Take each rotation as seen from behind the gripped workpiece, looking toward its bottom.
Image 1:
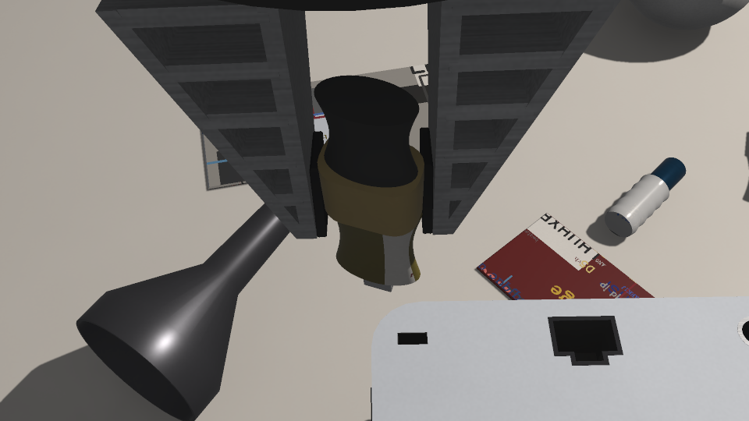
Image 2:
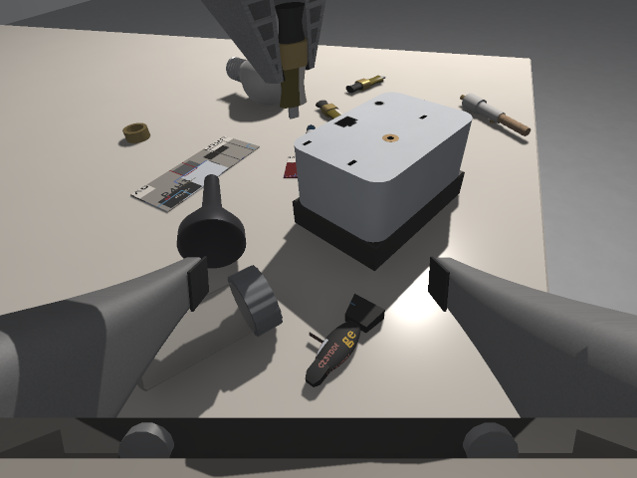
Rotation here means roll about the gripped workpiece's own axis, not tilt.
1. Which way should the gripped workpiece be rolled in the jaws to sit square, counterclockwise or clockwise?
Counterclockwise
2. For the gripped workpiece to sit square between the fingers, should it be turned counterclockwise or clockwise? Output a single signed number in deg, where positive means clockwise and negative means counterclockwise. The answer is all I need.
-19
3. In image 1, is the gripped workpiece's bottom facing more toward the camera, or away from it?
Away
